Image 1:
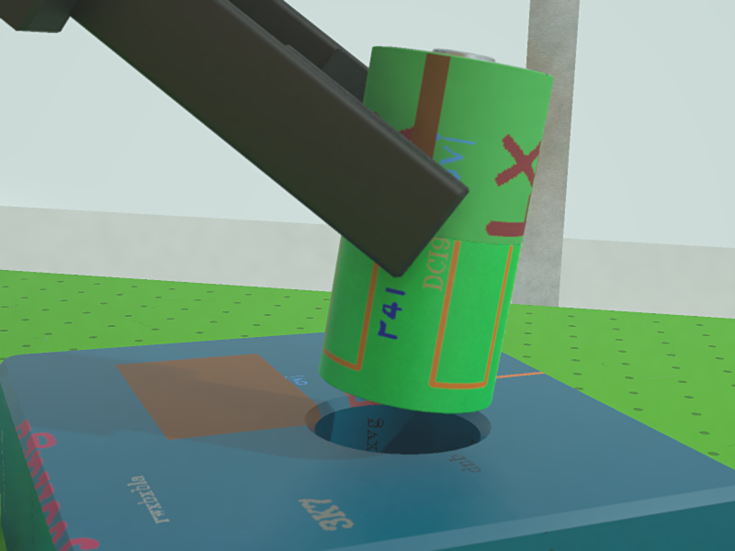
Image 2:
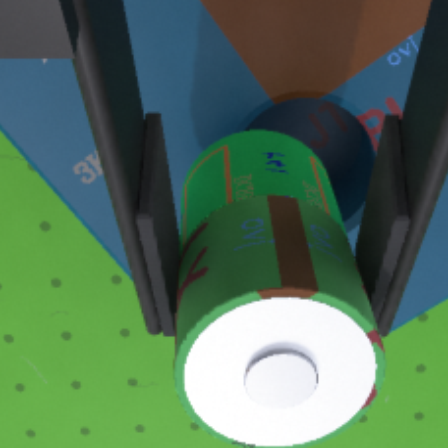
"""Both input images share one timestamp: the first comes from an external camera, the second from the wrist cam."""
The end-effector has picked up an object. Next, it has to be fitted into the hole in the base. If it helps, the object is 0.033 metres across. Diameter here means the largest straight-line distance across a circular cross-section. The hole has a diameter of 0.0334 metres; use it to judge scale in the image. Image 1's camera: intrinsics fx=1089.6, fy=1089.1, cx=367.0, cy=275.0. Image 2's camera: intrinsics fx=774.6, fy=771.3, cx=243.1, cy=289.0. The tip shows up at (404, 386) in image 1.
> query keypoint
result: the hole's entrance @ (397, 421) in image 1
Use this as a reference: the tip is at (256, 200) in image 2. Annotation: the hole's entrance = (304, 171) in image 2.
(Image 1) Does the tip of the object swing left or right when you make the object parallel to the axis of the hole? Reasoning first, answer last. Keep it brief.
Tip at (404, 386)
50 mm back along its center line: (452, 121)
If it were straight, that would be at (415, 118)
The difference has a component of 36.5 px right
At about 5.56 px/mm, that's 36.5 / 5.56 = 6.6 mm
Its rear end leans asin(6.6 / 50) = 8° that way, so its tip points left
Answer: Right

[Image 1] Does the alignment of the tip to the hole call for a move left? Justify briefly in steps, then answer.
Tip at (404, 386), hole at (397, 421)
Gap along the axis ≈ 10.8 mm
Pushed straight in, it lands at (402, 440)
Its miss has a component of 5.3 px right
Scale that way ≈ 5.12 px/mm
Offset = 5.3 / 5.12 = 1.0 mm
Answer: Yes

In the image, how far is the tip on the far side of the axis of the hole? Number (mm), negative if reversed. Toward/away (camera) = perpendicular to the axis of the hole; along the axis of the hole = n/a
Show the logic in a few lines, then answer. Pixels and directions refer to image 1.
Image 1: tip at (404, 386), hole at (397, 421)
Image 2: tip at (256, 200), hole at (304, 171)
Let g be the gap along the axis, d the offset away from image 1's camera, and s the offset to the right in image 1
s ≈ 1.0 mm
In image 1 it looks 6.5 mm out along the axis: 0.95 g + 0.32 d = 6.5
In image 2 it looks -11.5 mm across the axis (right is positive): 1.0 d - 0.01 s = -11.5
Solving: g = 10.7 mm, d = -11.5 mm
Answer: -11.5

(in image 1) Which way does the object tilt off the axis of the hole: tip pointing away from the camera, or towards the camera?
Towards

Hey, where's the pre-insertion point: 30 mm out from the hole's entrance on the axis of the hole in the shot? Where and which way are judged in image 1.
(403, 274)

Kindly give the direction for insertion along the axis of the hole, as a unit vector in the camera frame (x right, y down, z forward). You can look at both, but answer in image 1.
[-0.03, 0.98, 0.20]

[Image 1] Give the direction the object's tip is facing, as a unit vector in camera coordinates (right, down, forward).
[-0.17, 0.97, 0.16]

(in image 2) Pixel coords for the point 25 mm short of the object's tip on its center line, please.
(264, 258)

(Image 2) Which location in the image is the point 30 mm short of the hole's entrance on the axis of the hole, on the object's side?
(312, 218)

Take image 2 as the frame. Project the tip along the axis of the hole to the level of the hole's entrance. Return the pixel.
(256, 184)
